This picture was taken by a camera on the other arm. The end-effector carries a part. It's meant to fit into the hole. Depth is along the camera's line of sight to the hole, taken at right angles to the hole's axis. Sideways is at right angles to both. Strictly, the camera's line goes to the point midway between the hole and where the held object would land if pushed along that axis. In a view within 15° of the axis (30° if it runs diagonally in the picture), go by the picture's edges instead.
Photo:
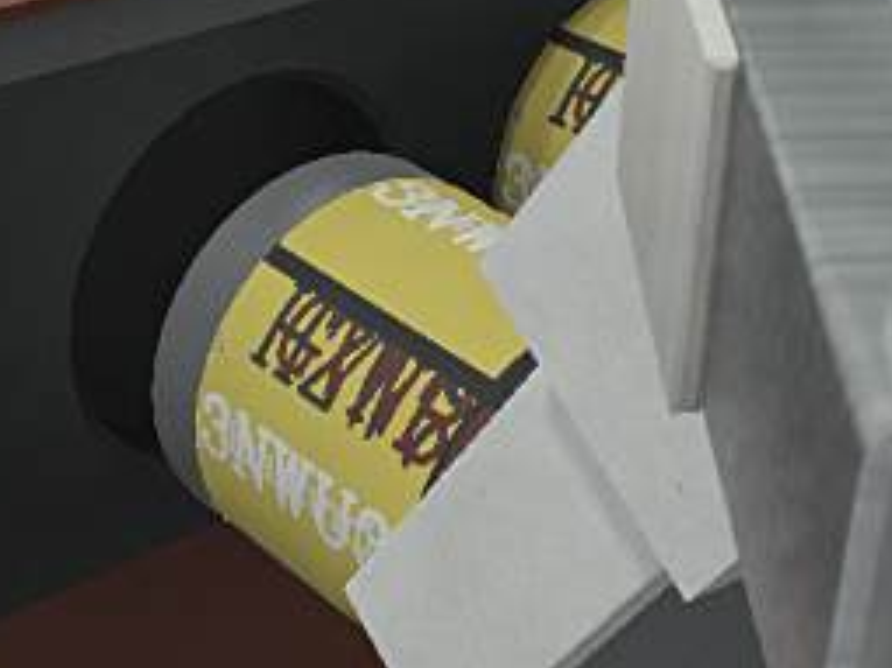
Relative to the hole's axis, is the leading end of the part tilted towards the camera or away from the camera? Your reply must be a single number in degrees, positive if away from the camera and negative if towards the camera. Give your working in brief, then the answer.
Leading end at (309, 332)
50 mm back along its center line: (566, 503)
If it were straight, that would be at (581, 496)
The difference has a component of 8.6 px towards the camera
At about 4.94 px/mm, that's 8.6 / 4.94 = 1.7 mm
Its back end leans asin(1.7 / 50) = 2° that way, so its leading end points away from the camera
Final answer: 2
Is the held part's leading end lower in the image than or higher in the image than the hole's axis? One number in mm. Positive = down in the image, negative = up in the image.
2.1
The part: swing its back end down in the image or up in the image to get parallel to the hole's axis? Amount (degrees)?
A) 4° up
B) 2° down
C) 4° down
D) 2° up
D
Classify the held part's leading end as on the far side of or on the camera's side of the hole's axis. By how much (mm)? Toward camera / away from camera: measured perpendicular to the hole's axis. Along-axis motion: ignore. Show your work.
Leading end at (309, 332), hole at (255, 280)
Gap along the axis ≈ 7.2 mm
Pushed straight in, it lands at (276, 311)
Its miss has a component of 33.9 px away from the camera
Scale that way ≈ 5.19 px/mm
Offset = 33.9 / 5.19 = 6.5 mm
Final answer: 6.5 mm to the far side
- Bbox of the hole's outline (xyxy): [83, 85, 409, 469]
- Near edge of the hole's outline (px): (122, 200)
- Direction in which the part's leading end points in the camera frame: [-0.59, -0.34, 0.73]
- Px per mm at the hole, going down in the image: 7.5
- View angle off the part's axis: 46°
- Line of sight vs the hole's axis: 46°
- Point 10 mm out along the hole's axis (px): (302, 309)
